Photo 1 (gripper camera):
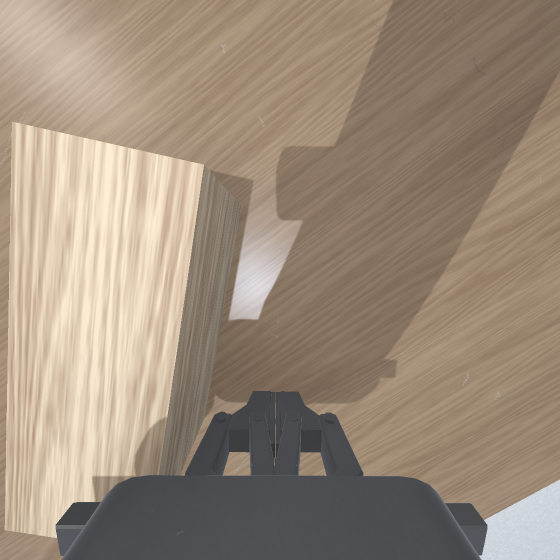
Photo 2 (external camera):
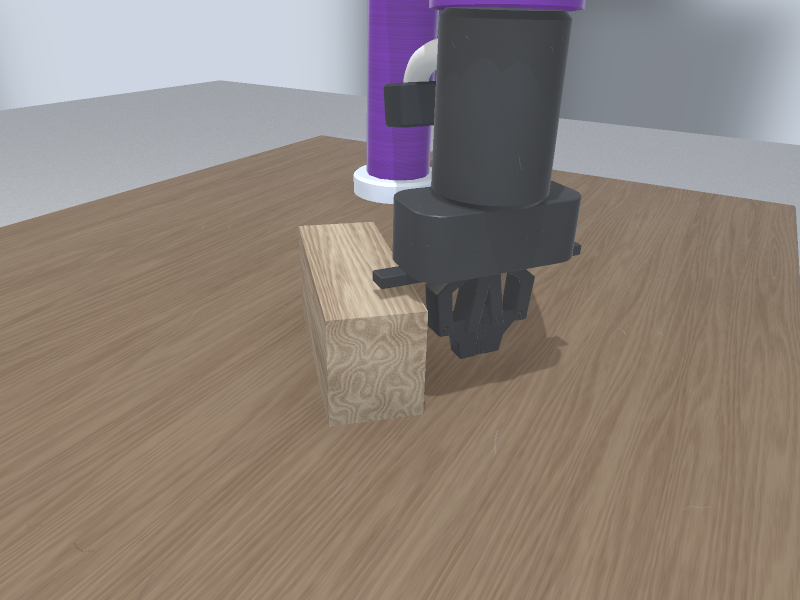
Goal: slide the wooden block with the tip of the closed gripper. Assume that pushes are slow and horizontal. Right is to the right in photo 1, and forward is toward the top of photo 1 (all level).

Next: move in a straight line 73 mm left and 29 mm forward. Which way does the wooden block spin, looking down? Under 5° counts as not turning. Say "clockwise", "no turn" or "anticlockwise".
clockwise

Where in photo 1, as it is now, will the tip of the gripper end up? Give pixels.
[125, 347]

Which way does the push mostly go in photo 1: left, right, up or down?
left

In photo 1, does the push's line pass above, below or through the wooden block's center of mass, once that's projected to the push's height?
Below it
